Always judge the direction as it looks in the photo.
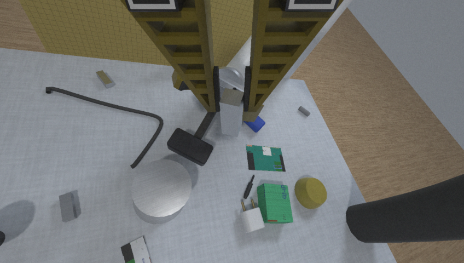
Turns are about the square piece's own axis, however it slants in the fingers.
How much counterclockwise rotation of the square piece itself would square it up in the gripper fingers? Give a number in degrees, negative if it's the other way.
16
